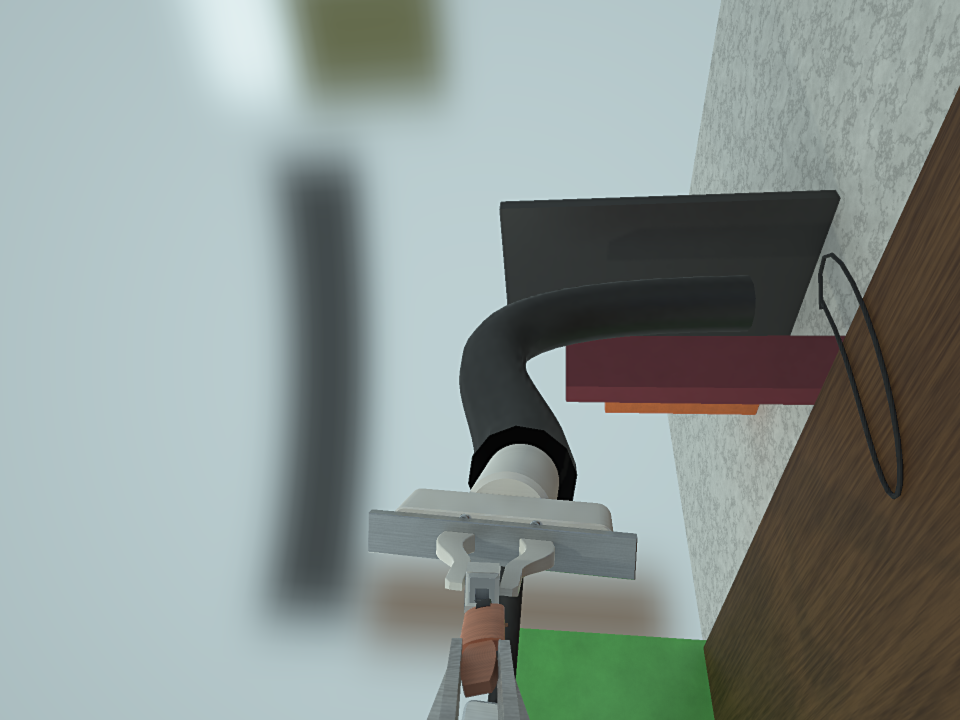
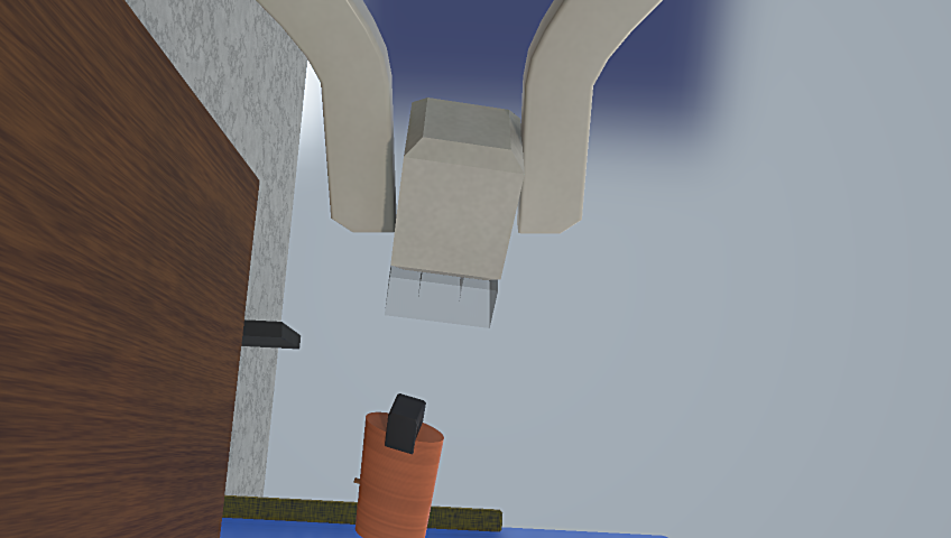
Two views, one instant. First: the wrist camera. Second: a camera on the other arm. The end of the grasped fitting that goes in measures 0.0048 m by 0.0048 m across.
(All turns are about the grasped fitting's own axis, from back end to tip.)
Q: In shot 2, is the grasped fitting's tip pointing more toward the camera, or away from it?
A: Toward

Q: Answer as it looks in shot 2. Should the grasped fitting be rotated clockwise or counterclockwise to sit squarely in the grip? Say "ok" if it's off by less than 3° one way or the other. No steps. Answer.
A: Counterclockwise

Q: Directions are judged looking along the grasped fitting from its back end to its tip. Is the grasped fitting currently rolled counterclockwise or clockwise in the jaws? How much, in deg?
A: Counterclockwise, 13.3°
